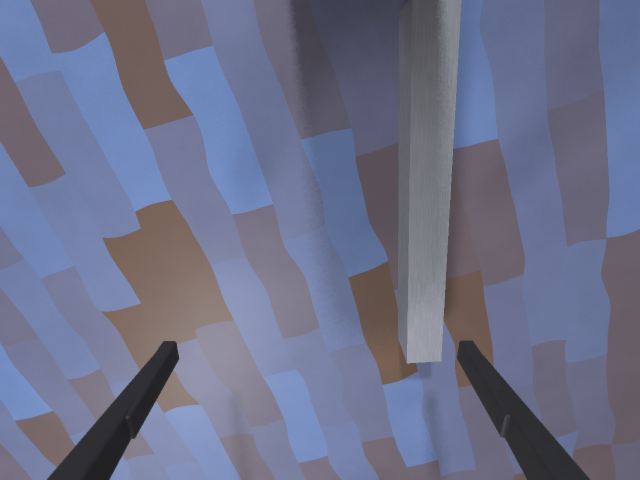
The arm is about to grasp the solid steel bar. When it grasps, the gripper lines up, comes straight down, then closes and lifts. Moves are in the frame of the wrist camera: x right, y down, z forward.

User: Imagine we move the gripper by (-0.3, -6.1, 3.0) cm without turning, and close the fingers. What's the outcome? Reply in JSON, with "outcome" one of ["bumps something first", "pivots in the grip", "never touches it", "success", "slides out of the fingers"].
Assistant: {"outcome": "bumps something first"}
